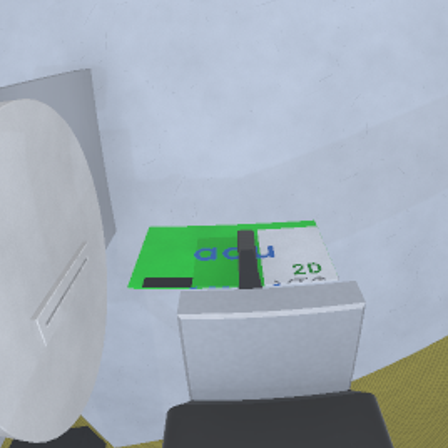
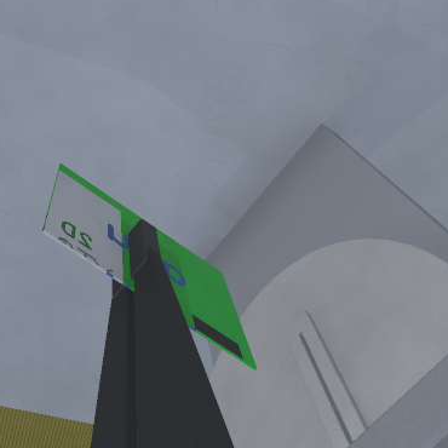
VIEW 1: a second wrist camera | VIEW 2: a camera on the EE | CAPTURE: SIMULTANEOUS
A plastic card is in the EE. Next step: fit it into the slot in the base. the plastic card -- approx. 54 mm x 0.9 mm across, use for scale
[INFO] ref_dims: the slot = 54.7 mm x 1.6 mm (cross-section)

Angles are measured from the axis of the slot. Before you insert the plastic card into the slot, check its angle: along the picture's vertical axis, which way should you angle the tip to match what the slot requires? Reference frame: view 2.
Up
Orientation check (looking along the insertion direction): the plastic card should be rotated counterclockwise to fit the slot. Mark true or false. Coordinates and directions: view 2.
False
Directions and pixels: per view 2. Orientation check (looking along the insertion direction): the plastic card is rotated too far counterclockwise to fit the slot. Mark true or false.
True
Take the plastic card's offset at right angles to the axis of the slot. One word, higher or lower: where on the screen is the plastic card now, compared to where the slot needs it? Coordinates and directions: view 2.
higher
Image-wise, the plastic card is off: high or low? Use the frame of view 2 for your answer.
High
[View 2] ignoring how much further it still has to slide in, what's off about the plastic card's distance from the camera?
it's too far
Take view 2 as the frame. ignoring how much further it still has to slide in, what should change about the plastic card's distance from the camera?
make it closer
